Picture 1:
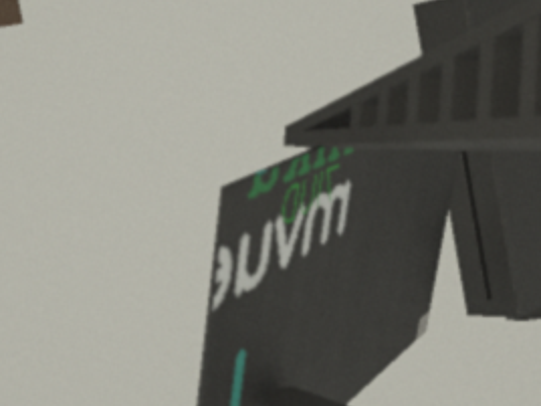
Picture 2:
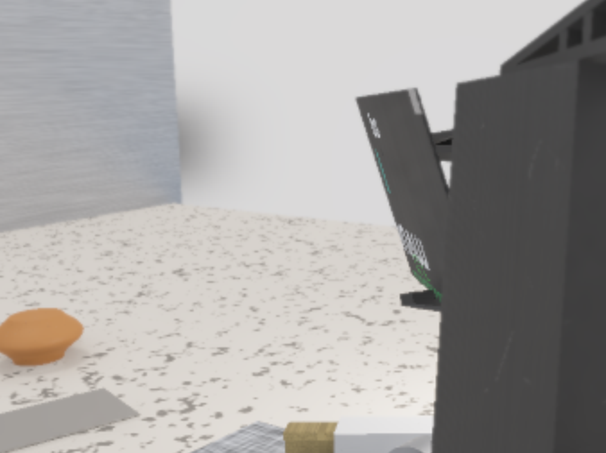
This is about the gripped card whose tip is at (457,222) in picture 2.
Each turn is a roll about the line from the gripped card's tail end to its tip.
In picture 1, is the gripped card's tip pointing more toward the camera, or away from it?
Away
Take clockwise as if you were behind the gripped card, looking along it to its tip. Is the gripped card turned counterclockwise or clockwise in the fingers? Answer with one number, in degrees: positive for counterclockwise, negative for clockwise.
-13
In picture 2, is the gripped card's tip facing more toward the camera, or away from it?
Toward
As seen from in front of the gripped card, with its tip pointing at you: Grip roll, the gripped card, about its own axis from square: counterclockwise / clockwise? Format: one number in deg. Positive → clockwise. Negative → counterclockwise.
-13
